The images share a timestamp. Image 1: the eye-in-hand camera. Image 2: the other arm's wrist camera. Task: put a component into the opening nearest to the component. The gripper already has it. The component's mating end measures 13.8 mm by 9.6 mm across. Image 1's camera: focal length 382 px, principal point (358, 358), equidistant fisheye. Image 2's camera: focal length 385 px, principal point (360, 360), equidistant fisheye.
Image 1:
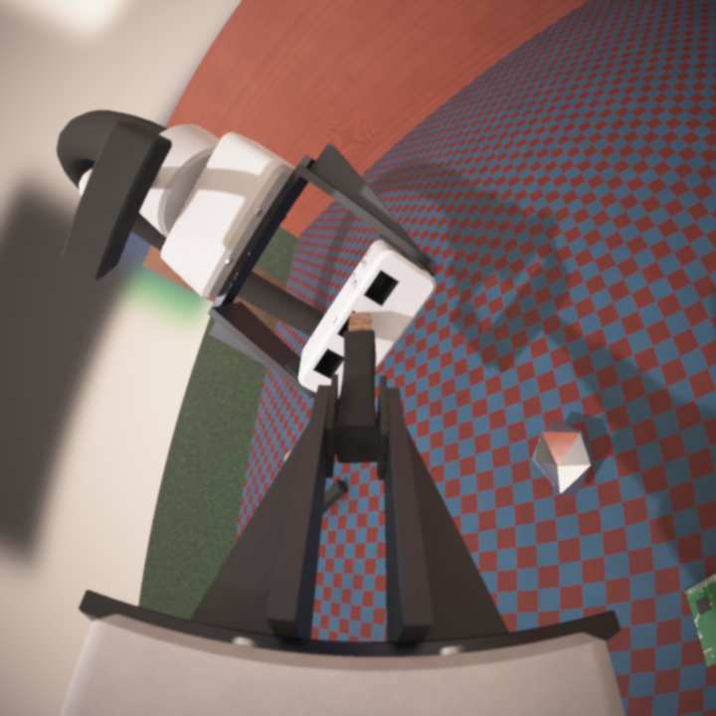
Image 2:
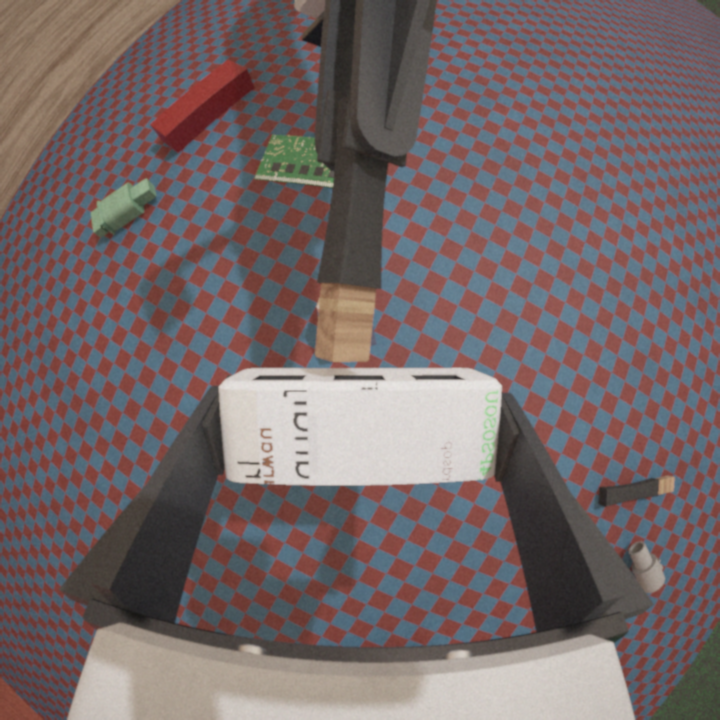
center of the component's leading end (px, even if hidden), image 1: (361, 324)
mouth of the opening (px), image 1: (354, 327)
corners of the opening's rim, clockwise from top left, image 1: (353, 310), (371, 321), (355, 344), (337, 334)
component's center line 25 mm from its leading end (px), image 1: (360, 349)
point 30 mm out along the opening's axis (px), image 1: (358, 354)
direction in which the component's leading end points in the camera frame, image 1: [0.02, -0.51, 0.86]
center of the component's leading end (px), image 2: (341, 359)
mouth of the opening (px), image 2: (359, 377)
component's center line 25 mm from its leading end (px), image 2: (349, 278)
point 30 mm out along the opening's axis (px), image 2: (359, 280)
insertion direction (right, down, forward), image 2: [0.00, 0.99, 0.10]
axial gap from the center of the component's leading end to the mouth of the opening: 5.8 mm
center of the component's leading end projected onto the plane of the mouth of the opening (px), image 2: (341, 377)
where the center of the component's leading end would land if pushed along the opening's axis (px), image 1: (360, 319)

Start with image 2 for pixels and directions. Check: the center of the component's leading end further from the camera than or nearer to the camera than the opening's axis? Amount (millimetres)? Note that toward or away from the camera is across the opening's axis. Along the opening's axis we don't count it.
0.3 mm further

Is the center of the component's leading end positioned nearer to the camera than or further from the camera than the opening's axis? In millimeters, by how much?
0.3 mm further

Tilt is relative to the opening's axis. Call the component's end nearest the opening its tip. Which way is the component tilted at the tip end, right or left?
Left

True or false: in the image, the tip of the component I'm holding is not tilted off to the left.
False

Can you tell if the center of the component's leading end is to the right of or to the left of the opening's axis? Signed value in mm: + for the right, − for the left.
-5.3

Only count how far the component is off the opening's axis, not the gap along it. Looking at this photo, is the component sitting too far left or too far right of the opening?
It's sitting too far left.

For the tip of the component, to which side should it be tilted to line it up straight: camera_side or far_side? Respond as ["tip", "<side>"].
["tip", "camera_side"]

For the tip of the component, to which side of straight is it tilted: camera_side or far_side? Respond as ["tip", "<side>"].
["tip", "far_side"]

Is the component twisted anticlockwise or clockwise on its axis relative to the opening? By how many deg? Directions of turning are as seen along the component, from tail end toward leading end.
38 degrees anticlockwise
